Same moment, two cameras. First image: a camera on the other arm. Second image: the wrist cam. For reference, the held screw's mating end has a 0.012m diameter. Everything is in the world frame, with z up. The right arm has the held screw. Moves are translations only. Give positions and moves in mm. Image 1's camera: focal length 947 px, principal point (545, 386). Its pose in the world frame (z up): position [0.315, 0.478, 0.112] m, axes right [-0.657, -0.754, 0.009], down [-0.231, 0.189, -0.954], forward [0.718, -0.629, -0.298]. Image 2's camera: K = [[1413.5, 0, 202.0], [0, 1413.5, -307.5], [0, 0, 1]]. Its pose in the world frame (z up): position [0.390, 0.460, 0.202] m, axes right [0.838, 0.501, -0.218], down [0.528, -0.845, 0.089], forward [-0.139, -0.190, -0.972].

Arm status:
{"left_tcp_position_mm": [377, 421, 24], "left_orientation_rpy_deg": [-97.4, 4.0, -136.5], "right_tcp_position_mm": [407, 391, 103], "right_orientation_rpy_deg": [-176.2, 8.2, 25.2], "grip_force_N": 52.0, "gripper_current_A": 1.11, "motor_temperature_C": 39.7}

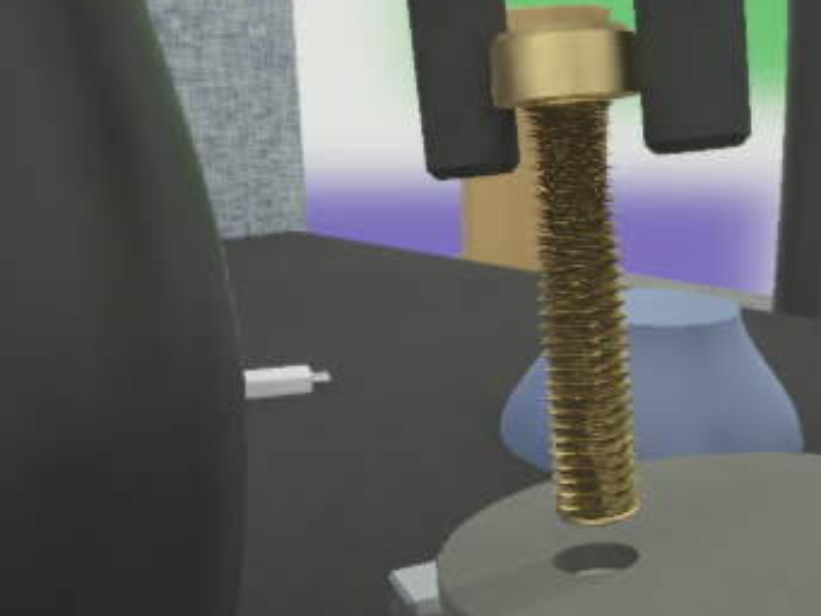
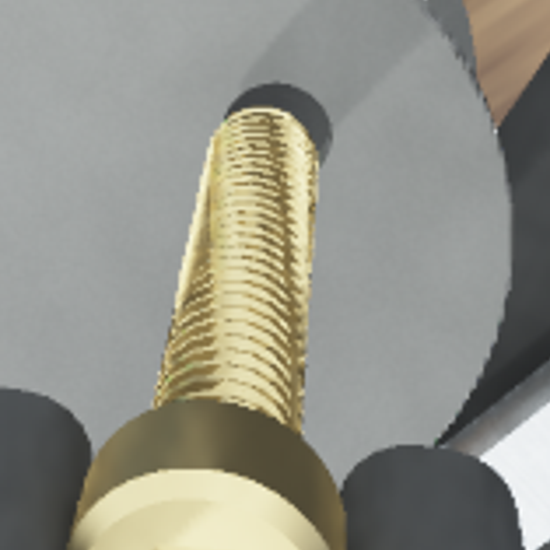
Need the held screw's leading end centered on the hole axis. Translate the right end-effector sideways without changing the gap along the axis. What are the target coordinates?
[409, 390, 103]
